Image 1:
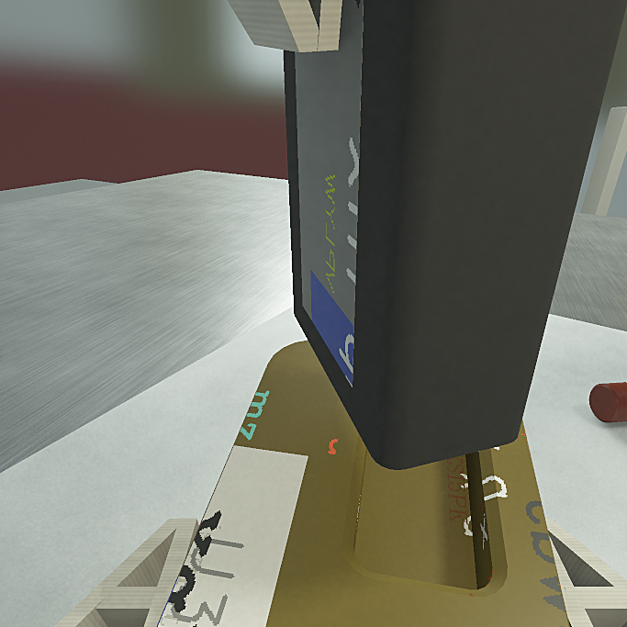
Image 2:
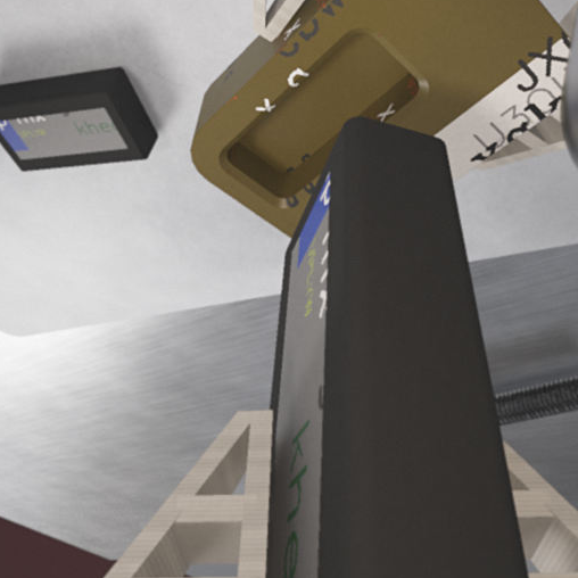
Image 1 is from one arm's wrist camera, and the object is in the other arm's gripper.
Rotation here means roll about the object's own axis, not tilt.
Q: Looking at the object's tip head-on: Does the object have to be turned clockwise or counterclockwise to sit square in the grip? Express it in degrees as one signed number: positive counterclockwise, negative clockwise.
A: -18

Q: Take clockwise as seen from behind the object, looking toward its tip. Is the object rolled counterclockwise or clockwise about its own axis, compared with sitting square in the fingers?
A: clockwise
